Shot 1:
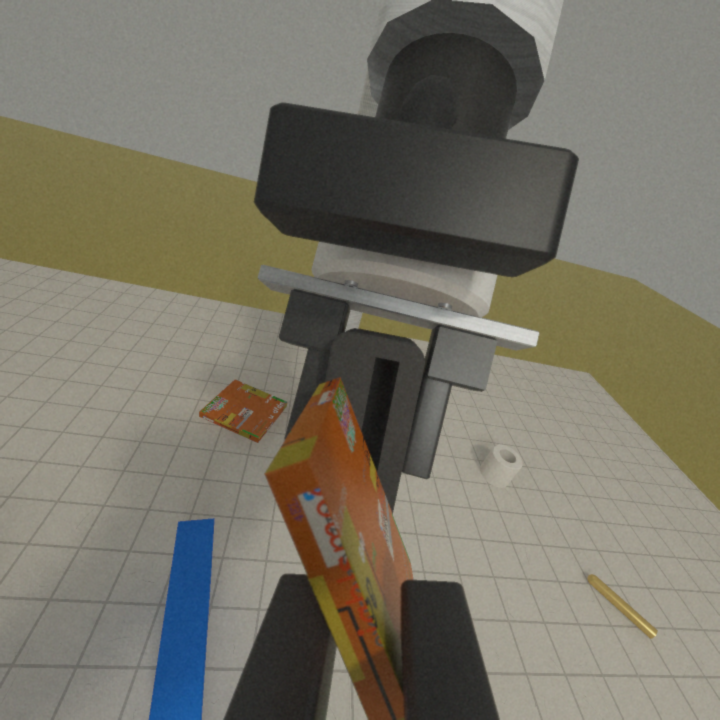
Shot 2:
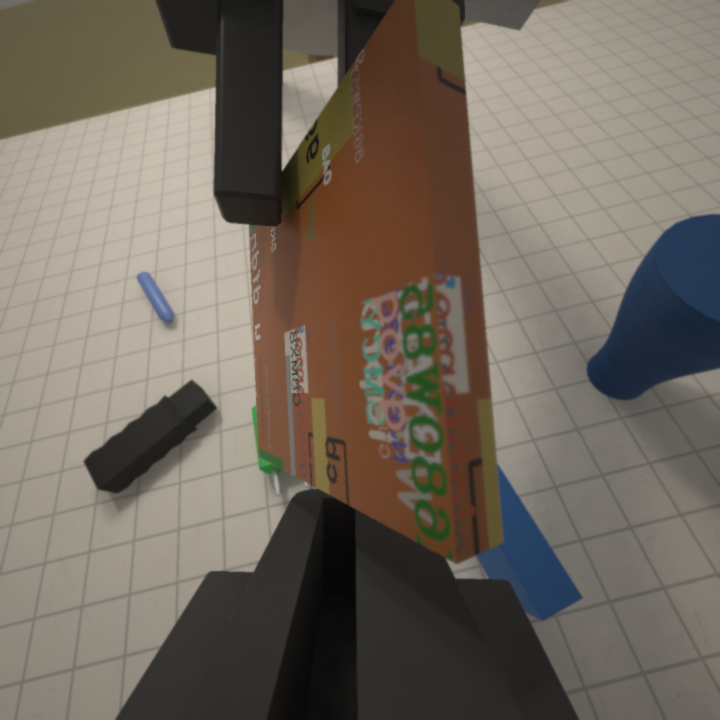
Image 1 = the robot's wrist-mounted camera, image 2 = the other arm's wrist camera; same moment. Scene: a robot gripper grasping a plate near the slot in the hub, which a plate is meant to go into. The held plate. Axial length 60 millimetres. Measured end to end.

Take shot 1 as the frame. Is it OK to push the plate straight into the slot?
Not yet. Tilt the plate's rear end 3 degrees to the left, pivoting on its leading end. Twist it 31 degrees clockwise, as seen from its rear end. Shift the plate 2.8 mm toward the viewer. Then push it straight in.
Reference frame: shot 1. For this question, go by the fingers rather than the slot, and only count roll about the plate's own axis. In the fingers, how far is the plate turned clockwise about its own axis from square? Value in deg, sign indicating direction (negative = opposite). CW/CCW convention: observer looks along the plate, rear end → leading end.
-20
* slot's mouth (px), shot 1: [369, 451]
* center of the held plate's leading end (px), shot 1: [366, 475]
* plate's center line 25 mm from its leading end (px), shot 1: [366, 521]
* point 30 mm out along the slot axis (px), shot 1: [364, 494]
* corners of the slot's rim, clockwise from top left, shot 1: [375, 357], [399, 361], [363, 540], [341, 535]
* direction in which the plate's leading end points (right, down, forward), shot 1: [0.03, -0.13, 0.99]
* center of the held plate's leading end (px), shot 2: [331, 482]
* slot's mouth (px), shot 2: [330, 565]
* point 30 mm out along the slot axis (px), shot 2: [330, 384]
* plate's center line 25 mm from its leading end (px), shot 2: [323, 342]
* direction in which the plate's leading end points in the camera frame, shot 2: [0.06, 1.00, -0.06]
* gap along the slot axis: 12.6 mm
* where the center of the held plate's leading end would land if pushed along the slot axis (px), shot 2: [331, 556]
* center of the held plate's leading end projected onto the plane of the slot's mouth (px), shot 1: [368, 459]
